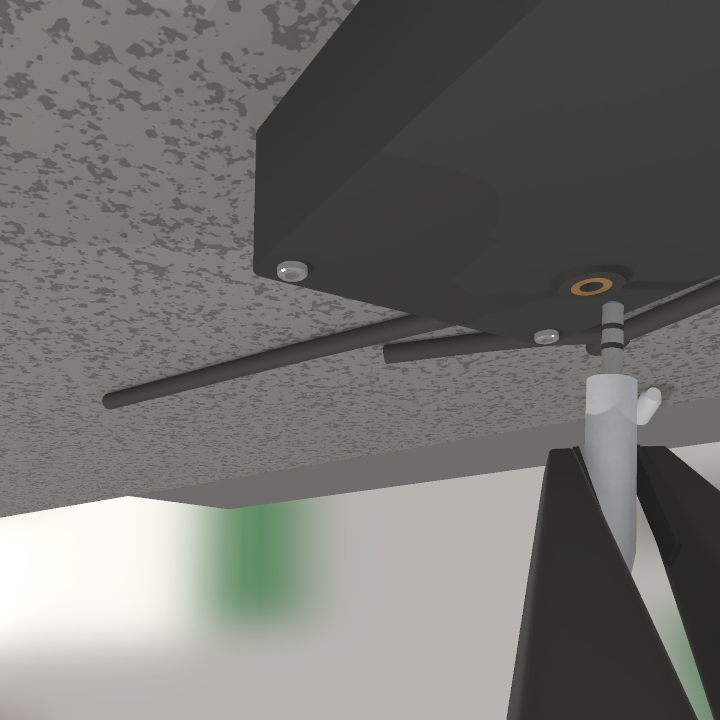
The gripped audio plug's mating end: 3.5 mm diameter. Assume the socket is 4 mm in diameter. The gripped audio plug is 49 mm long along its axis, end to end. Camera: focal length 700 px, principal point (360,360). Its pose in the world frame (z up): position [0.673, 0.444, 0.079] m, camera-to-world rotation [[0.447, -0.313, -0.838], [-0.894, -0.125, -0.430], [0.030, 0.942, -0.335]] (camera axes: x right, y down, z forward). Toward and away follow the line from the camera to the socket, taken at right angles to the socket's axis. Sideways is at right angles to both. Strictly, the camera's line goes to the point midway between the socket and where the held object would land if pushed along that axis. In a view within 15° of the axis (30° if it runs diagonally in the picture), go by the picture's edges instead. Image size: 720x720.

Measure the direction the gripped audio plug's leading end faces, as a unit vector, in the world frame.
[0.11, -0.11, -0.99]
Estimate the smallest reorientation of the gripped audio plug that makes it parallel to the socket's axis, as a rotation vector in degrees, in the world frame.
[6, 7, 0]
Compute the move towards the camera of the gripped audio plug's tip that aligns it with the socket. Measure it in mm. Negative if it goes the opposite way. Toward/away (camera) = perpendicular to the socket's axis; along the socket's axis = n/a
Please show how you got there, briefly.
Leading end at (613,303), socket at (591,286)
Gap along the axis ≈ 2.1 mm
Pushed straight in, it lands at (611,292)
Its miss has a component of 9.0 px farther from the camera
Scale that way ≈ 2.28 px/mm
Offset = 9.0 / 2.28 = 3.9 mm
Final answer: 3.9
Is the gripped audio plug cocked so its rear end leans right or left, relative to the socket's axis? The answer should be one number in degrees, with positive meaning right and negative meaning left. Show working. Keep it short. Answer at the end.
Leading end at (613,303)
30 mm back along its center line: (610,475)
If it were straight, that would be at (641,475)
The difference has a component of 31.2 px left
At about 6.59 px/mm, that's 31.2 / 6.59 = 4.7 mm
Its rear end leans asin(4.7 / 30) = 9° that way, so its leading end points right
Final answer: -9
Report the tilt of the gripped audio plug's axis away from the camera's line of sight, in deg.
68°
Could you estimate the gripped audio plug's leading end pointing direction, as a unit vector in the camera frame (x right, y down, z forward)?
[0.12, -0.95, 0.28]
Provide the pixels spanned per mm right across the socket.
6.2
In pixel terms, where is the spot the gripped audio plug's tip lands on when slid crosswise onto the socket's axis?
(593,298)
